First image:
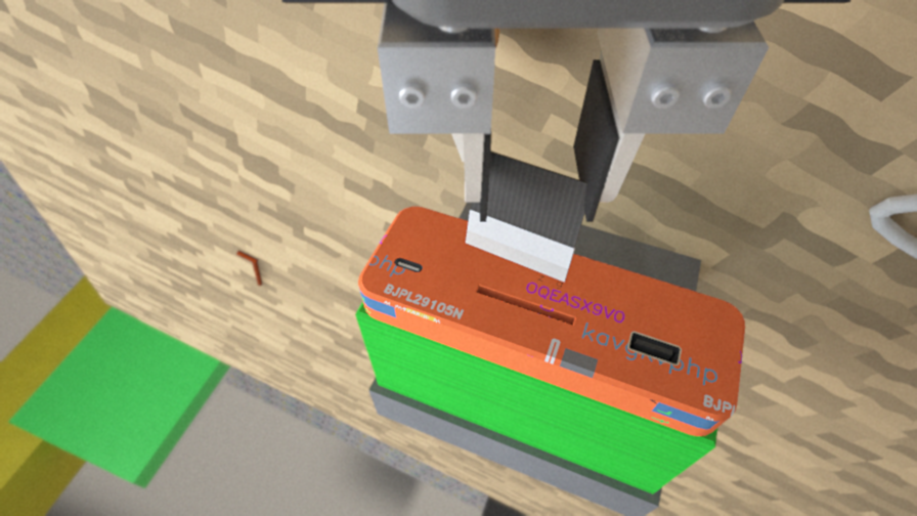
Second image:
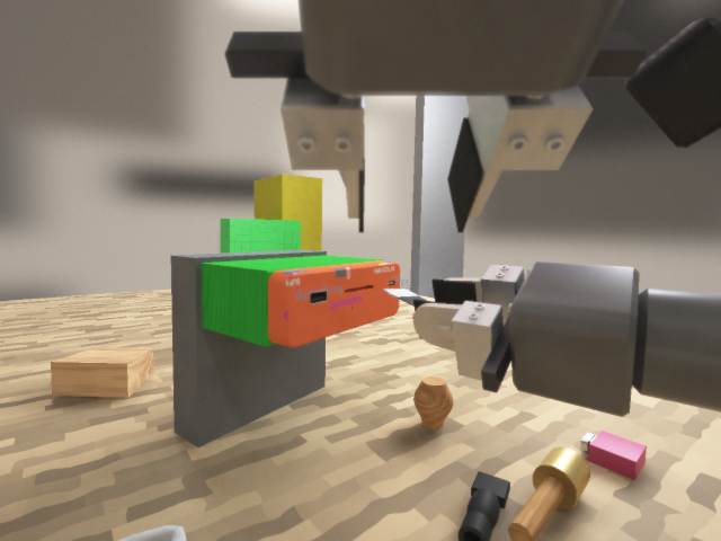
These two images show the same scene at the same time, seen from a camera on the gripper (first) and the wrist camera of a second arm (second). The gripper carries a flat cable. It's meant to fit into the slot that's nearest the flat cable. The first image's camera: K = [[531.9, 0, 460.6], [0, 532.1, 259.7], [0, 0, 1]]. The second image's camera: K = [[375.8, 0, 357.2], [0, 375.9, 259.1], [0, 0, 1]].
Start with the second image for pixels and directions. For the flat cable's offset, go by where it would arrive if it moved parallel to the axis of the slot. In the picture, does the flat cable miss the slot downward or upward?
It misses upward in the picture.
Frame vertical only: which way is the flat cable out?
Toward the top
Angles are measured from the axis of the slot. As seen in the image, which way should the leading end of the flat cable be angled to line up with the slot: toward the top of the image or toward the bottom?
bottom
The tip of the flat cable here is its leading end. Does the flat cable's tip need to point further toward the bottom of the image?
Yes
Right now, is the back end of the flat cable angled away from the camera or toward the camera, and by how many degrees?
Away from the camera, 4.1 degrees
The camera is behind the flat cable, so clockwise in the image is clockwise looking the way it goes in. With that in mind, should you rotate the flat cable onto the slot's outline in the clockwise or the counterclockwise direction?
Rotate it in the counterclockwise direction.
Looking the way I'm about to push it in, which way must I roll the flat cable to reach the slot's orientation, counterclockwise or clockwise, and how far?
Counterclockwise, 6.9°.
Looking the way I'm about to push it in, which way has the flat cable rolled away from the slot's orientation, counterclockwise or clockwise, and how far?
Clockwise, 6.9°.
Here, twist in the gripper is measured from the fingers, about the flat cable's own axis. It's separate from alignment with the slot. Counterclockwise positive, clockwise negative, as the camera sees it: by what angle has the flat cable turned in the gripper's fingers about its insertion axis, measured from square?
-27.9°
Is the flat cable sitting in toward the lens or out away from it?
out
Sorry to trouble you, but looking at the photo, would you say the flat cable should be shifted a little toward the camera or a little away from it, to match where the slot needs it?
toward
